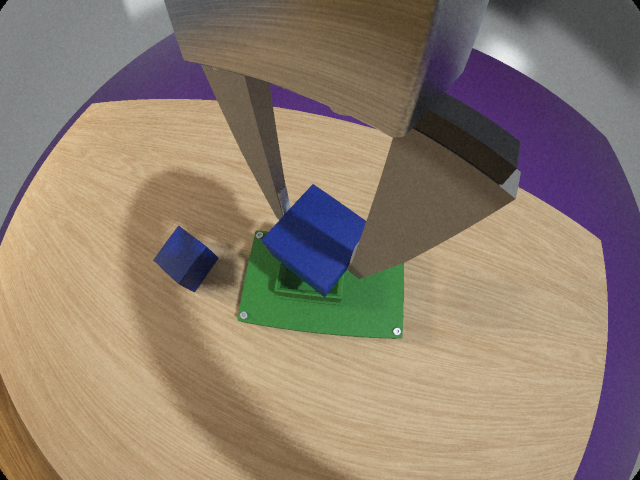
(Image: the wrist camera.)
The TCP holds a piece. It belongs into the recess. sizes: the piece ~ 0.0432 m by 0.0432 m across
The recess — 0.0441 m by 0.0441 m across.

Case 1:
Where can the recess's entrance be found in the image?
(311, 262)
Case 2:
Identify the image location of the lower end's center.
(319, 250)
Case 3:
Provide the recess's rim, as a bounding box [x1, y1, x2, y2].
[279, 234, 342, 293]
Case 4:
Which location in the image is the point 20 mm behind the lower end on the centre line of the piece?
(319, 240)
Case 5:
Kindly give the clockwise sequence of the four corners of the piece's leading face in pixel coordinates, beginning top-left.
(314, 209), (363, 245), (324, 296), (273, 255)
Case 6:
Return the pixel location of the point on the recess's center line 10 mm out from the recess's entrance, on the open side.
(311, 258)
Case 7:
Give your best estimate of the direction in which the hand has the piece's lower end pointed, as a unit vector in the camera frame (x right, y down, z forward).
[0.00, 0.31, 0.95]
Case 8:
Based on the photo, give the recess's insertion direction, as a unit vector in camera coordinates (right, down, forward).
[0.00, 0.41, 0.91]
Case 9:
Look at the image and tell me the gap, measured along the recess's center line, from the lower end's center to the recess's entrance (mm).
33.5
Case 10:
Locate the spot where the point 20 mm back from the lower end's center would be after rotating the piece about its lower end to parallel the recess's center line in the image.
(319, 237)
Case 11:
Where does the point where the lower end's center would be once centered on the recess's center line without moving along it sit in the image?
(310, 246)
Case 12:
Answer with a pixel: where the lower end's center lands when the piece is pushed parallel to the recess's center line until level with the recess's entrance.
(319, 266)
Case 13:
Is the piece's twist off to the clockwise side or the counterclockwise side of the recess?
clockwise
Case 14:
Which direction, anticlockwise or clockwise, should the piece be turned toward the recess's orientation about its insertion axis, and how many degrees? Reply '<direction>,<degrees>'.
anticlockwise,32
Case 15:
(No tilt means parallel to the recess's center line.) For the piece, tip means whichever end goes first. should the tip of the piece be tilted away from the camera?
no
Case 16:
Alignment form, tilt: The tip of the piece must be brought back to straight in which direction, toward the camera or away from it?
The tip must be brought back 6° toward the camera.
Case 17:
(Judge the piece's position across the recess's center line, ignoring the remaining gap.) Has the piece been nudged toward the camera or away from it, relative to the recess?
Toward it
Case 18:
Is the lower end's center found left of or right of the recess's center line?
right
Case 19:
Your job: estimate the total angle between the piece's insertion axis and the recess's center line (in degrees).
6
